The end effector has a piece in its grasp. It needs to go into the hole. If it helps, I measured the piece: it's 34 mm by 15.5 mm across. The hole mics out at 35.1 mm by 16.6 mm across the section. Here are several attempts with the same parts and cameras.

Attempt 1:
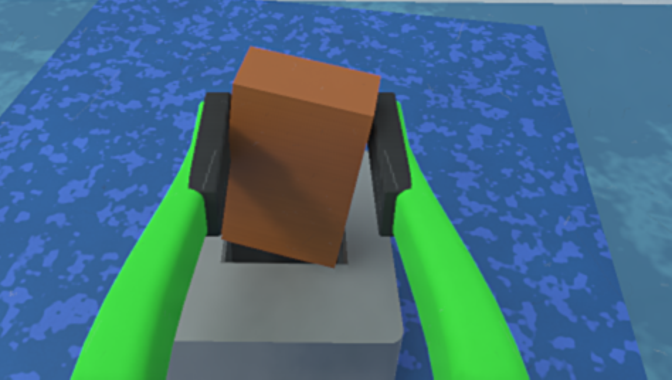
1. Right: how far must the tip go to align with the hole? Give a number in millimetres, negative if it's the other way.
+0.5
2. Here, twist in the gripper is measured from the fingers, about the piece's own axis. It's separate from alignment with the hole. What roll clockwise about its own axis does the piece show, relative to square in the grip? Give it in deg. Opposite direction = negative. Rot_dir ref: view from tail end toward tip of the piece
+12

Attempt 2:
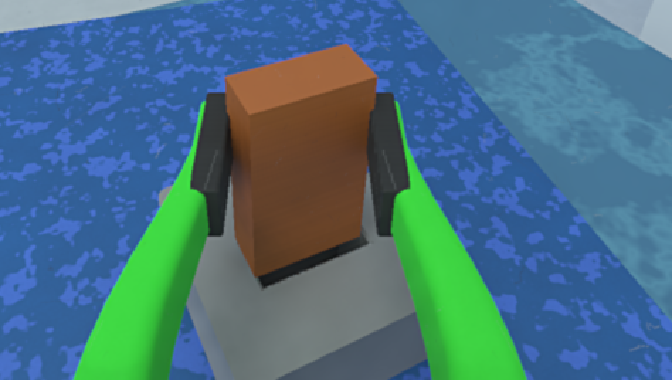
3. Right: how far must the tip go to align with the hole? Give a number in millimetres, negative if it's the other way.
+2.4
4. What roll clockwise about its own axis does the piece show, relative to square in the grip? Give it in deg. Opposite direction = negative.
-26

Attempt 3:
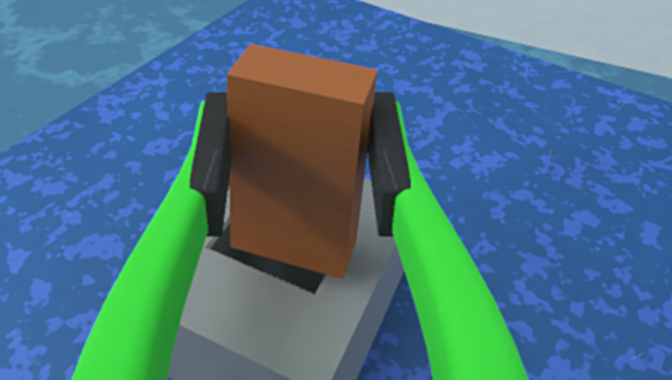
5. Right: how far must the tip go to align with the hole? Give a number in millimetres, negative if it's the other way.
-6.1
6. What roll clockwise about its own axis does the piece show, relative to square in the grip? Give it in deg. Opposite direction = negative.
+18

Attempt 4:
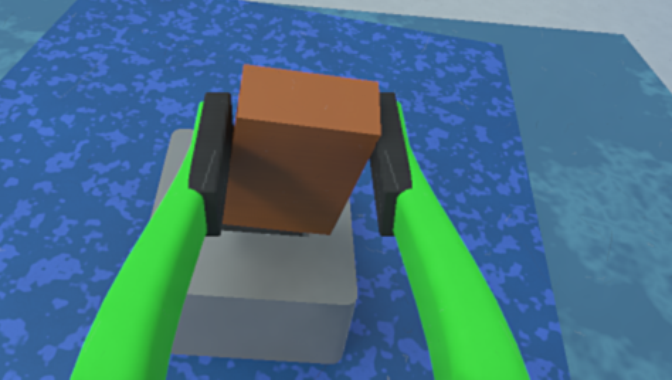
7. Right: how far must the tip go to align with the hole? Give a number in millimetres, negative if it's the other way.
-6.2
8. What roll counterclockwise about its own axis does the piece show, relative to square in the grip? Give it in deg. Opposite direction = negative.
-2

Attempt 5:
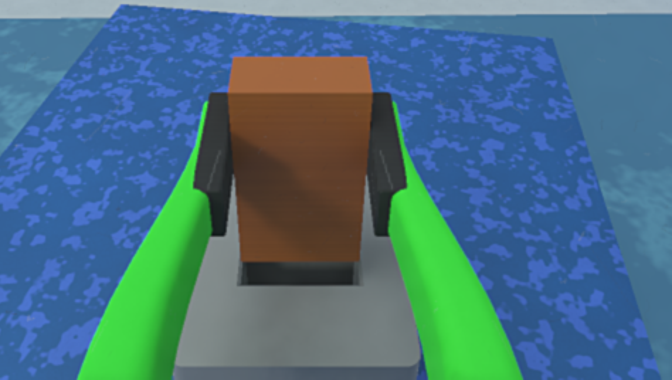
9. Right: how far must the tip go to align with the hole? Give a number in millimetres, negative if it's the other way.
0.0
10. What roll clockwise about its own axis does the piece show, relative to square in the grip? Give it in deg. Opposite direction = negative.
0

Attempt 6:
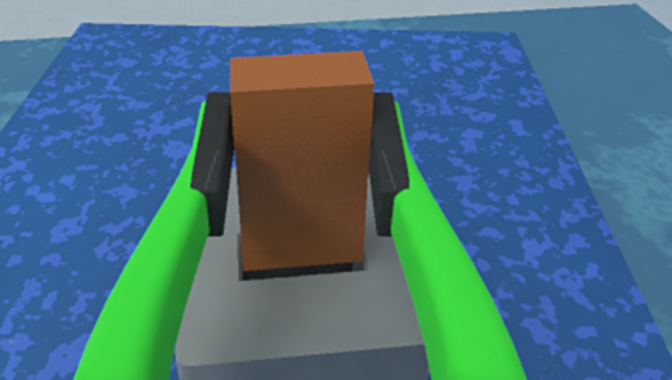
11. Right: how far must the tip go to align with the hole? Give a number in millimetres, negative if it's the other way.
0.0
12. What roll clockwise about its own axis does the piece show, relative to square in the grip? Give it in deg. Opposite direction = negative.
-6

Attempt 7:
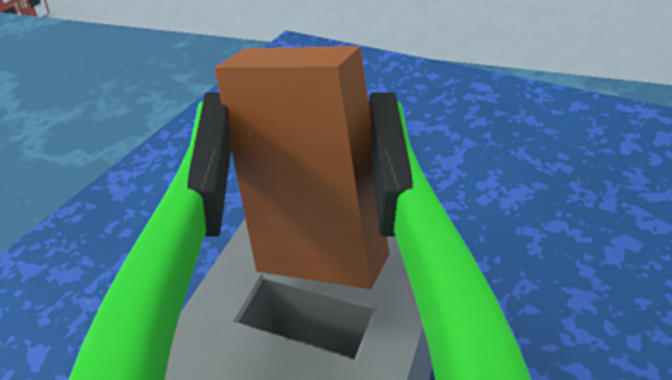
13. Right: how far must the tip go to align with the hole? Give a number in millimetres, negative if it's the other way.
-6.6
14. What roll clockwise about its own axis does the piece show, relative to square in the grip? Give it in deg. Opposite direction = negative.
+25
